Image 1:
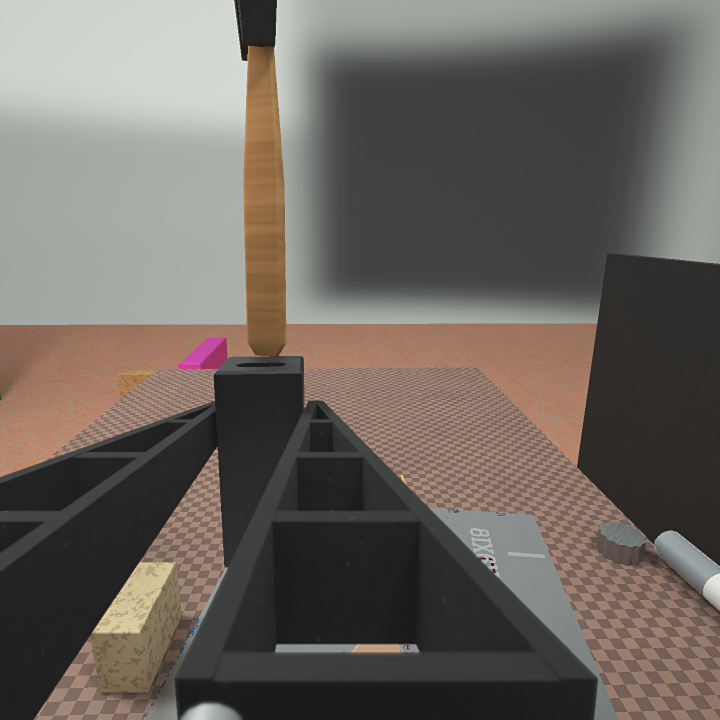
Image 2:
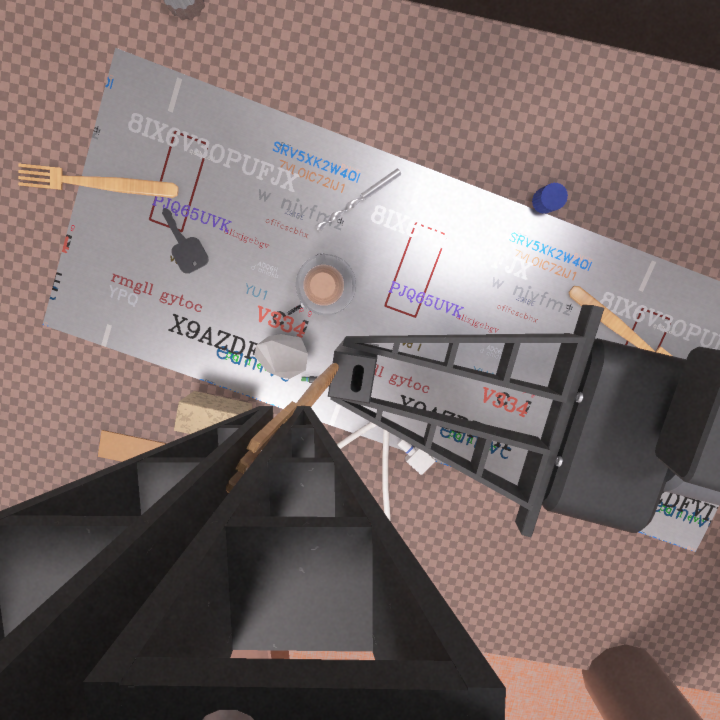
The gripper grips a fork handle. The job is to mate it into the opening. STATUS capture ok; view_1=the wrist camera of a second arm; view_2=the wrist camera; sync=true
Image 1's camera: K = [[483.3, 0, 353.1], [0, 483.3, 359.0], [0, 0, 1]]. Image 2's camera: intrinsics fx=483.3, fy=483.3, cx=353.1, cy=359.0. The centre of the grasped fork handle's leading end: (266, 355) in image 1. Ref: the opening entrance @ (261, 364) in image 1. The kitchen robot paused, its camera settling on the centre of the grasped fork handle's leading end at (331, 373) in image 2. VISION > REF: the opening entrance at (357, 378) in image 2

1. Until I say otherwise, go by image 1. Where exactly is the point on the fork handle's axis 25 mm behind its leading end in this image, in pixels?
(265, 274)

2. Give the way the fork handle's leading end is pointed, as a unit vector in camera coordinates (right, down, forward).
[-0.01, 0.99, 0.16]

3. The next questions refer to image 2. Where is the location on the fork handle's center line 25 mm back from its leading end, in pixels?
(323, 382)

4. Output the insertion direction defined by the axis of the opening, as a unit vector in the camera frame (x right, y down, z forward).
[0.06, -0.14, 0.99]

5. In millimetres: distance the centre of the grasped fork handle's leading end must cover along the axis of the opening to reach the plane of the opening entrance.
0.2 mm

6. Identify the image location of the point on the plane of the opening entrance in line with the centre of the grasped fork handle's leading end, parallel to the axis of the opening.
(331, 373)

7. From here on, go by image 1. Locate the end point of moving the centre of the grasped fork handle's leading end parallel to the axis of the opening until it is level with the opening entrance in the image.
(266, 356)

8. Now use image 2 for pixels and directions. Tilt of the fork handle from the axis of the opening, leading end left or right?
Right

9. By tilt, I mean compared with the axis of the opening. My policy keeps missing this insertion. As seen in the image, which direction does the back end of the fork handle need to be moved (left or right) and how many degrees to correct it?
Right, 2.0 degrees

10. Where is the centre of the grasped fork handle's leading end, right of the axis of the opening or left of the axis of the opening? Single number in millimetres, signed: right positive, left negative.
-12.9

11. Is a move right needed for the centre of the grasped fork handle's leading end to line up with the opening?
Yes

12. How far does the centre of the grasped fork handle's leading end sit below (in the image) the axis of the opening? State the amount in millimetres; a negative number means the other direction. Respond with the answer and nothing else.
-2.4

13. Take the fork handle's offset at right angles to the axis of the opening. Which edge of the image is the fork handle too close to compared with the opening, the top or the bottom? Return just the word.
top

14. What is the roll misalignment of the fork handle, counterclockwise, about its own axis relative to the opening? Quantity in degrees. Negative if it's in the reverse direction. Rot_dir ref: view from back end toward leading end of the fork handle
-20.5

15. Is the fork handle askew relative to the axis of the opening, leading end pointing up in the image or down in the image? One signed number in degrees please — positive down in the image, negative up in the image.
0.9

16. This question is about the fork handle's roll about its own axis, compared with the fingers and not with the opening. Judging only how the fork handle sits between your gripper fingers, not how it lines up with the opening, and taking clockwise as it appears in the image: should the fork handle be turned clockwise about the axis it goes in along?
No

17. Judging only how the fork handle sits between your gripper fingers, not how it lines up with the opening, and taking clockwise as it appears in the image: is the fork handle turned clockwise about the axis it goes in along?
Yes

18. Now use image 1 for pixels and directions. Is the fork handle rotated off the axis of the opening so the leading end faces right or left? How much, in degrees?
0.8 degrees left

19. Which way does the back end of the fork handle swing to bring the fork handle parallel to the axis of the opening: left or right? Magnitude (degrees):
0.8 degrees left
